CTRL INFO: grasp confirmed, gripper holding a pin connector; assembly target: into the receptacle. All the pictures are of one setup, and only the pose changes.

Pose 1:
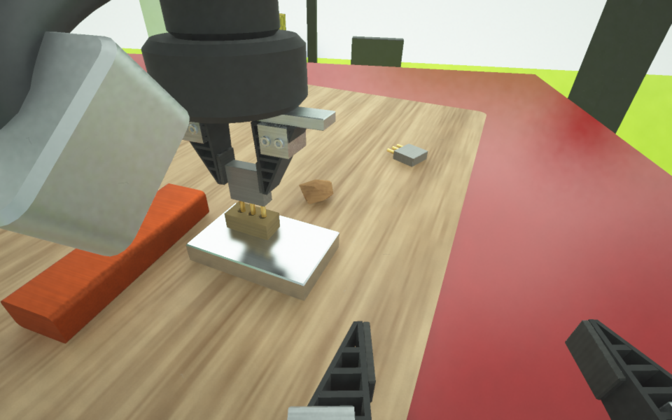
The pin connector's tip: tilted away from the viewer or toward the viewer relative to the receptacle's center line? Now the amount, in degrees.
3° toward

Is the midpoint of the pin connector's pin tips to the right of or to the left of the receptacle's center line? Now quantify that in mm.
1.1 mm right

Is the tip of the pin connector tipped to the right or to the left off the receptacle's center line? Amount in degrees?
0°

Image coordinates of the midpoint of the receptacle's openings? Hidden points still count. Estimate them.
(251, 213)

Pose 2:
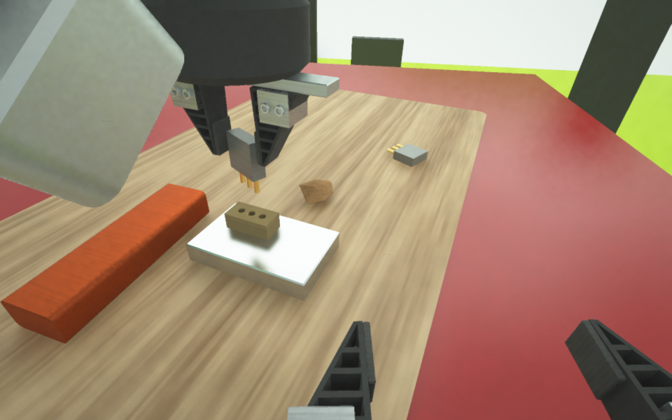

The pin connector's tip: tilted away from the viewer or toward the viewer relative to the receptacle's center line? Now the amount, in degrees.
0°

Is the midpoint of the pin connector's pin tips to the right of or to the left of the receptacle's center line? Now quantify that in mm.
1.2 mm right

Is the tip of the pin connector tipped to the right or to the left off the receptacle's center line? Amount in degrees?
1° left

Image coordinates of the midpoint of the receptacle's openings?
(251, 213)

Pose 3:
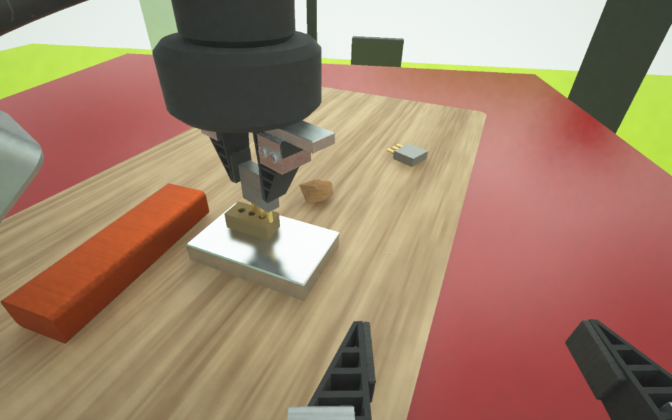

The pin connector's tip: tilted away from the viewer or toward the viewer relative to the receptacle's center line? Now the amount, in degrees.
2° toward

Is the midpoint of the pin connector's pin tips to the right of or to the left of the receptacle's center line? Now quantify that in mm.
6.6 mm right

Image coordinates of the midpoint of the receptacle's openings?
(251, 213)

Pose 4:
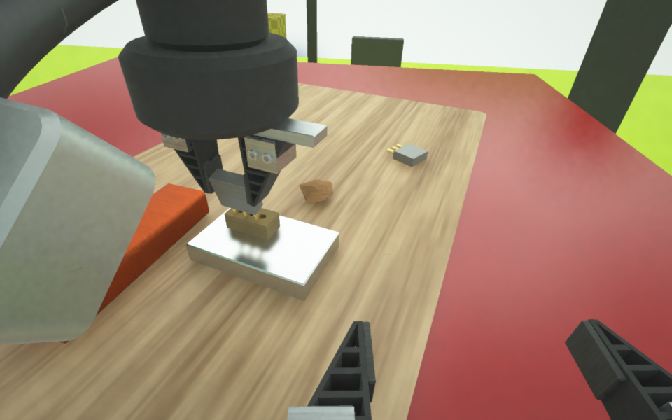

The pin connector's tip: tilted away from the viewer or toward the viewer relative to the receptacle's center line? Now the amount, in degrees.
12° away

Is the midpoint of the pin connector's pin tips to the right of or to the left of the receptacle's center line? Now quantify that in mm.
3.2 mm left

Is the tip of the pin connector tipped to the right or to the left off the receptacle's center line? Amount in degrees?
10° right

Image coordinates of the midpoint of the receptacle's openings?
(251, 213)

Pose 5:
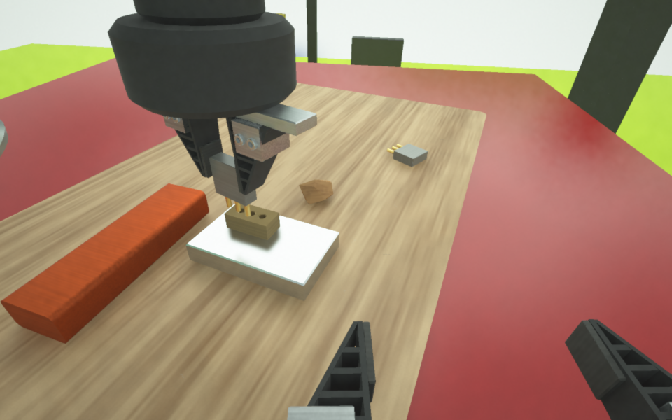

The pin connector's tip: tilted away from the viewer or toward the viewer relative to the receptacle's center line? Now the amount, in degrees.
0°

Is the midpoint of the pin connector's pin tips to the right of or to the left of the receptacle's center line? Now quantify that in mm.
7.6 mm left

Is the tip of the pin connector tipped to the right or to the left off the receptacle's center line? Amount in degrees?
0°

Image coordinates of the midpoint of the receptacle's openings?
(251, 213)

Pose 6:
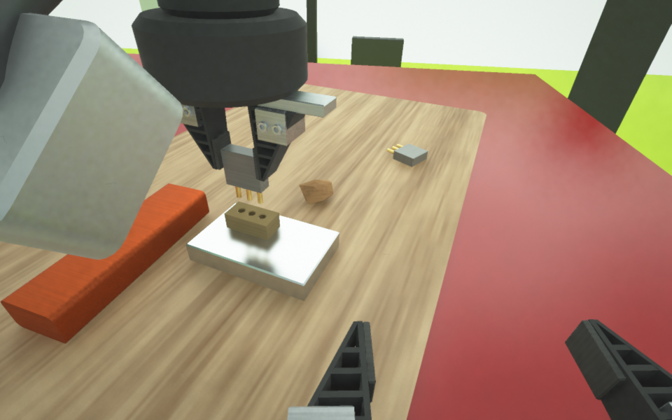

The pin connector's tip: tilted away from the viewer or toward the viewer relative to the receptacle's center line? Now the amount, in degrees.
0°

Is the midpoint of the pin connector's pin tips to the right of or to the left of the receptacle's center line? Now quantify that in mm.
0.0 mm

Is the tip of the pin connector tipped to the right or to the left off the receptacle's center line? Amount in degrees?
0°

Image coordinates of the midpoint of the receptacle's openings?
(251, 213)

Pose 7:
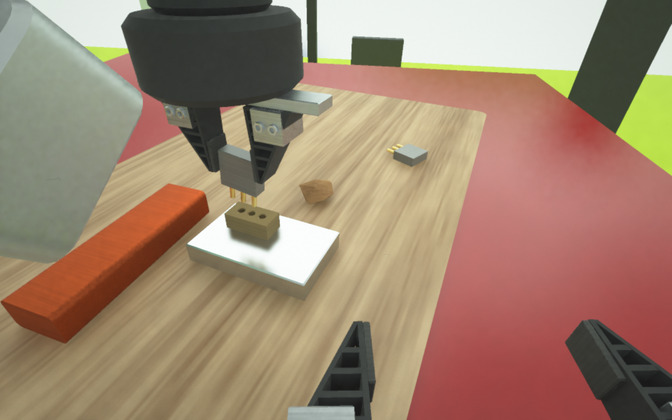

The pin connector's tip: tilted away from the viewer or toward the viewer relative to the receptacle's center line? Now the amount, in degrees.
4° away

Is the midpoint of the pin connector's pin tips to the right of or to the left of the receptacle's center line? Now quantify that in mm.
4.0 mm left

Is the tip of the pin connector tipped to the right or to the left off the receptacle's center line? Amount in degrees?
5° left

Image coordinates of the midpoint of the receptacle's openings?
(251, 213)

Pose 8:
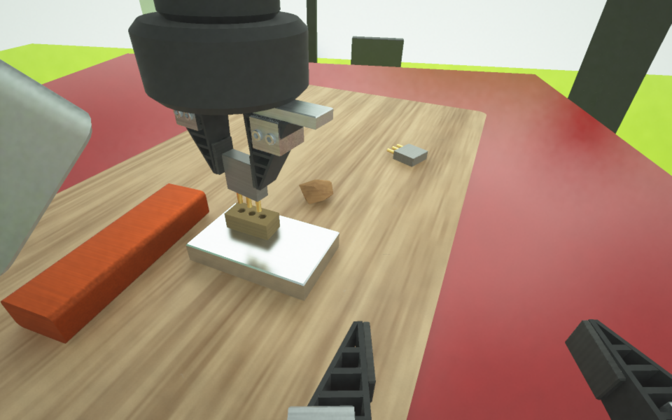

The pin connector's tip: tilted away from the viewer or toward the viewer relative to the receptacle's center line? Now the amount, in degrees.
0°

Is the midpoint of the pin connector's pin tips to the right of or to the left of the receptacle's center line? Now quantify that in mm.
0.7 mm left

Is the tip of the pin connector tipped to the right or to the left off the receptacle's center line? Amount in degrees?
0°

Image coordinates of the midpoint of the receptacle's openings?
(251, 213)
